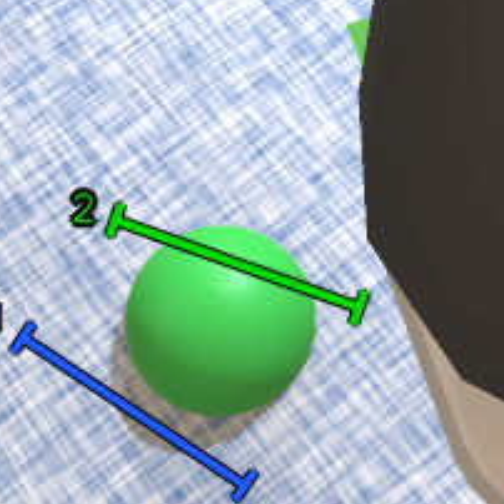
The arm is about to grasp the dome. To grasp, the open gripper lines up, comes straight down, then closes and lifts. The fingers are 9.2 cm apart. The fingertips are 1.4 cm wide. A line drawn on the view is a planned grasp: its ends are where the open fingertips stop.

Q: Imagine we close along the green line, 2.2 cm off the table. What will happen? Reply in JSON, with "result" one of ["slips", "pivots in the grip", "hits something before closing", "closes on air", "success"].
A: {"result": "slips"}
